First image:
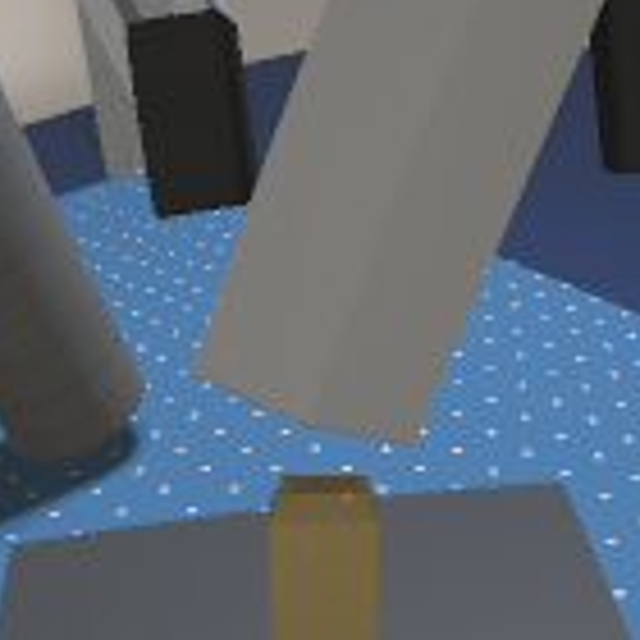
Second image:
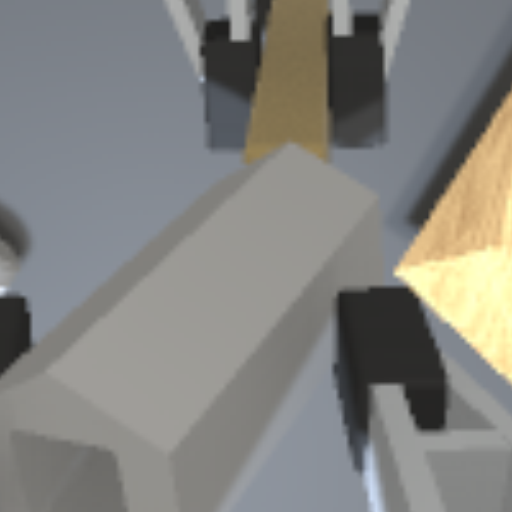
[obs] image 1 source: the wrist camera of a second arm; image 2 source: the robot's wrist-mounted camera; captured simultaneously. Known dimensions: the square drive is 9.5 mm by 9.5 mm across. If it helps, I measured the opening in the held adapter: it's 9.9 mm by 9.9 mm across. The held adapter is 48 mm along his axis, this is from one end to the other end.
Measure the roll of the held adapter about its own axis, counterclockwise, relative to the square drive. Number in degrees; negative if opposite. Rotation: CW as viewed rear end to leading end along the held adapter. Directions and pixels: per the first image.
2.5
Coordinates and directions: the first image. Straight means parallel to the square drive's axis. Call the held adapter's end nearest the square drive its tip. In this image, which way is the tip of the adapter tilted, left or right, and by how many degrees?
Left, 19.9 degrees
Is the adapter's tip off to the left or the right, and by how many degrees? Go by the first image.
The left, 19.9°
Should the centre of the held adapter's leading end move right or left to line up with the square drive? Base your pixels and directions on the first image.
right
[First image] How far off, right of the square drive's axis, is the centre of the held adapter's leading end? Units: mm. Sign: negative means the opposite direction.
-1.8
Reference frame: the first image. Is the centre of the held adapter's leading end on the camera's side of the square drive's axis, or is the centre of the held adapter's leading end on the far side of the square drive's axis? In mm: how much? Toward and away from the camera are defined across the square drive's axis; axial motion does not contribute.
far side, 1.8 mm
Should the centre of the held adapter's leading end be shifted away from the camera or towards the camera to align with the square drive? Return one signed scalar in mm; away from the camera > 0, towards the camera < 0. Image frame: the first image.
-1.8
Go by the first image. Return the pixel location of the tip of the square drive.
(323, 484)
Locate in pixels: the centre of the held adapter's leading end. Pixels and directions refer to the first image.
(302, 394)
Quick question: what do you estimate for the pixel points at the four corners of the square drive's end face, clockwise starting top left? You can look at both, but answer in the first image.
(280, 472), (367, 472), (370, 498), (277, 498)
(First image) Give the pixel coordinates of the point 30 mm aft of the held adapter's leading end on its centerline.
(429, 70)
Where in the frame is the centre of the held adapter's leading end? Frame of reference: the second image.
(300, 233)
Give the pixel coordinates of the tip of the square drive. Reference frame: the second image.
(285, 190)
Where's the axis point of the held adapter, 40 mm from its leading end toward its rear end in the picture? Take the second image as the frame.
(121, 434)
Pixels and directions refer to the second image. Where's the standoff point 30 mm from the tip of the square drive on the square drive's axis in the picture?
(272, 323)
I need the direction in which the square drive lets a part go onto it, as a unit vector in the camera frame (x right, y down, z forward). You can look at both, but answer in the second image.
[0.10, -0.47, 0.88]
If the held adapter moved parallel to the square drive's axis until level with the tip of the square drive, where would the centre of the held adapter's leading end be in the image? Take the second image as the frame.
(302, 204)
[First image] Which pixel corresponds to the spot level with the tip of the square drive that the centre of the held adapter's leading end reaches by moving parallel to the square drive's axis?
(302, 479)
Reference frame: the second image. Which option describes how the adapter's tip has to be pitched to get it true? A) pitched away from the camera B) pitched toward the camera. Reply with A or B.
A
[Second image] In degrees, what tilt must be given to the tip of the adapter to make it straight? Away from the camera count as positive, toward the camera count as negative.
+2.0°
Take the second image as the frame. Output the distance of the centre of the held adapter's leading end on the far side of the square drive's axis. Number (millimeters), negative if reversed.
1.6
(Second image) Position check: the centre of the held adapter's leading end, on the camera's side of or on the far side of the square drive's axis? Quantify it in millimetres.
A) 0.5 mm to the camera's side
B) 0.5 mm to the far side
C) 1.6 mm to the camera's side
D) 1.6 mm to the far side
D
